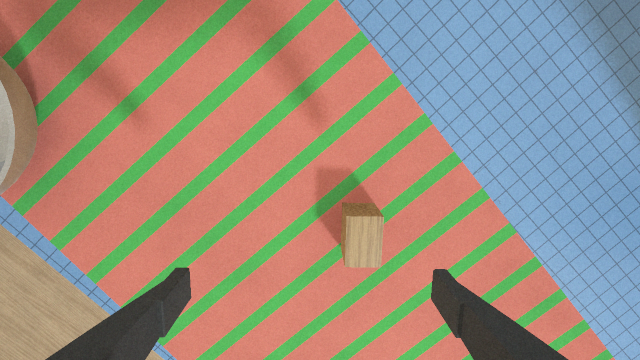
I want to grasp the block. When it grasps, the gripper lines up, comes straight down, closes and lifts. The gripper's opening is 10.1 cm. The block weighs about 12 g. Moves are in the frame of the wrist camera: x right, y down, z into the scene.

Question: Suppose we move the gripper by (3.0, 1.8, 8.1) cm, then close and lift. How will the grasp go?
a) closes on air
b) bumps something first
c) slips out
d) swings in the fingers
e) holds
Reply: a
